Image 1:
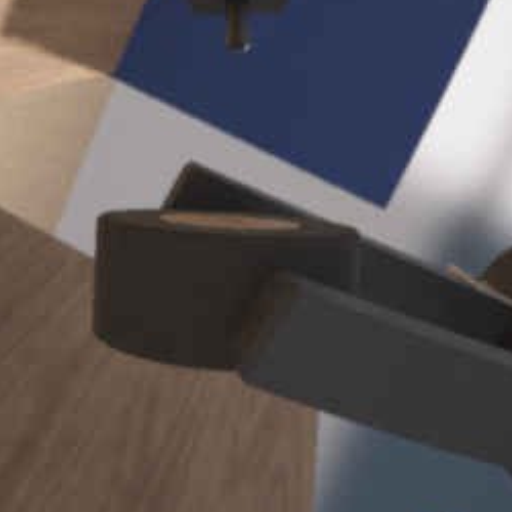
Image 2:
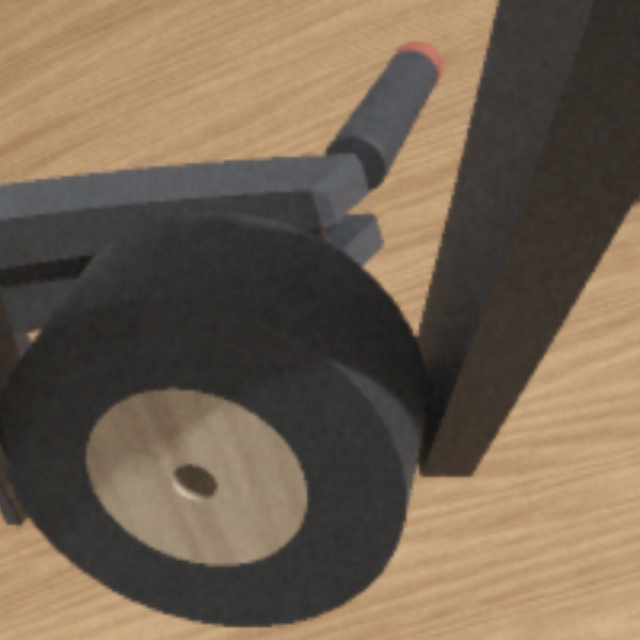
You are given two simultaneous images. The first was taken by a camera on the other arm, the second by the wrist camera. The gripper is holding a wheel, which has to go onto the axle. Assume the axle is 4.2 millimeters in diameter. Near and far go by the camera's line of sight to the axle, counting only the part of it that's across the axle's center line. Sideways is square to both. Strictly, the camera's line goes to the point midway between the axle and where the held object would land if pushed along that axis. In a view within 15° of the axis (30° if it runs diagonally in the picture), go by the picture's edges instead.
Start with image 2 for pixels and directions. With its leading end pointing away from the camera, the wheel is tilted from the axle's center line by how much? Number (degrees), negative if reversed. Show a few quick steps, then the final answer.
If it were straight, the wheel would be seen about 36° from end-on
It's seen about 38° from end-on
Its rear end leans 38 - 36 = 2° farther from the camera, so its leading end points closer to the camera
=> -2
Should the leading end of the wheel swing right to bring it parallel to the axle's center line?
Yes
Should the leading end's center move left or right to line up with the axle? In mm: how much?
1.5 mm left
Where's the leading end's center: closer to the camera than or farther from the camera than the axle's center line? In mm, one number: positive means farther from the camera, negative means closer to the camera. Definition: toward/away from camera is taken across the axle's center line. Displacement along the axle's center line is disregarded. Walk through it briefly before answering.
Image 2: leading end at (239, 378), axle at (293, 264)
Image 1: leading end at (229, 221), axle at (237, 50)
Let g be the gap along the axis, d the offset away from image 2's camera, and s the offset to the right in image 2
s ≈ 1.5 mm
In image 2 it looks 15.6 mm out along the axis: 0.49 g + 0.87 d - 0.01 s = 15.6
In image 1 it looks 30.0 mm out along the axis: 0.98 g - 0.14 d + 0.14 s = 30.0
Solving: g = 30.5 mm, d = 0.8 mm
=> 0.8
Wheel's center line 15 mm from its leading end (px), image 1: (224, 303)
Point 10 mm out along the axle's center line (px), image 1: (237, 105)
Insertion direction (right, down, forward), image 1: [0.00, -1.00, 0.09]
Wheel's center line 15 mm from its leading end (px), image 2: (207, 452)
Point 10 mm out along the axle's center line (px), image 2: (275, 294)
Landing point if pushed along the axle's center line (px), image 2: (300, 273)
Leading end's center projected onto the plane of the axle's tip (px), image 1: (228, 51)
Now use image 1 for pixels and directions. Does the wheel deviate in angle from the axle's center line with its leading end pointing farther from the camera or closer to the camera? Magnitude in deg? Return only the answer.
2° closer
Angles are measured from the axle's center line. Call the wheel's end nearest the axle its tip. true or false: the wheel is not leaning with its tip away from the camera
true
